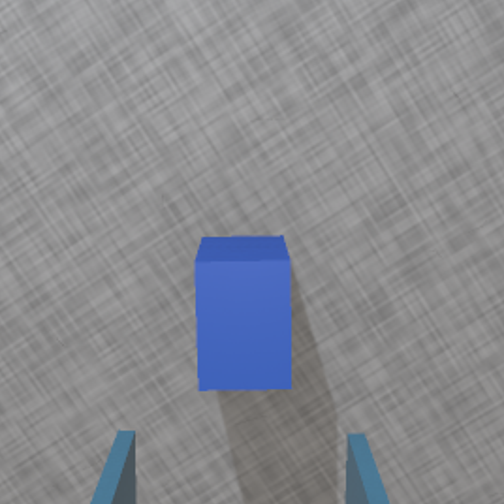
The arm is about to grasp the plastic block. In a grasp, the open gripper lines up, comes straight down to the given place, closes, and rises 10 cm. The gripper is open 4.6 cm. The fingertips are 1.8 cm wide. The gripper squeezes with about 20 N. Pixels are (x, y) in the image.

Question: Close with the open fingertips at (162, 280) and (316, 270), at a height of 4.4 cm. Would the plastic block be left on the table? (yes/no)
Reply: yes
